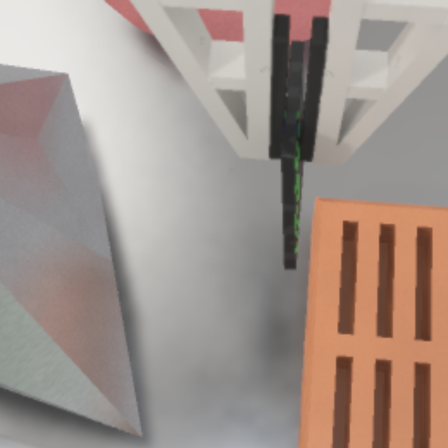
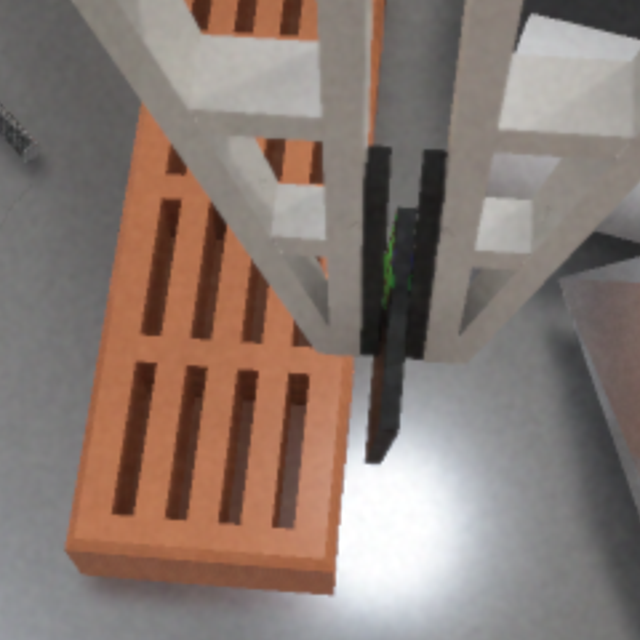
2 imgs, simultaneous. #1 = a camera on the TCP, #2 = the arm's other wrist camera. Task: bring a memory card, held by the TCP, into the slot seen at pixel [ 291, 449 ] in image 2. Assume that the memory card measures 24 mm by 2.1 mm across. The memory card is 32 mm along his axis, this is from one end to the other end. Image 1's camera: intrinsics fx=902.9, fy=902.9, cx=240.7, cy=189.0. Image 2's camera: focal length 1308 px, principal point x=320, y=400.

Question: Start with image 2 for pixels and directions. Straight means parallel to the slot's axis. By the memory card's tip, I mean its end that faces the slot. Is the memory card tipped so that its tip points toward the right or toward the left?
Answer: Its tip points toward the left.

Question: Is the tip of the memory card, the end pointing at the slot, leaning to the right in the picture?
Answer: No

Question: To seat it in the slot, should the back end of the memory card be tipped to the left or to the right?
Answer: left

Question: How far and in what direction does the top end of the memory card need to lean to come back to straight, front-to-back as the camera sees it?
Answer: 14° away from the camera

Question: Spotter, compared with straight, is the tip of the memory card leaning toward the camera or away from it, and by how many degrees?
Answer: Away from the camera, 14°

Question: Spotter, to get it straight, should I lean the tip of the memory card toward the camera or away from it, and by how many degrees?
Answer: Toward the camera, 14°

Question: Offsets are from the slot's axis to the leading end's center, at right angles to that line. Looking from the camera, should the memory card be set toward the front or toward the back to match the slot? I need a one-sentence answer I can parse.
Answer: It should be set toward the back.

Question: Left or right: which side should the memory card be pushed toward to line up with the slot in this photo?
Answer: left

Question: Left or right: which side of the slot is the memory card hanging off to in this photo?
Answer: right

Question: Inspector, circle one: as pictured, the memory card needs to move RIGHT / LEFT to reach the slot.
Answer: Left
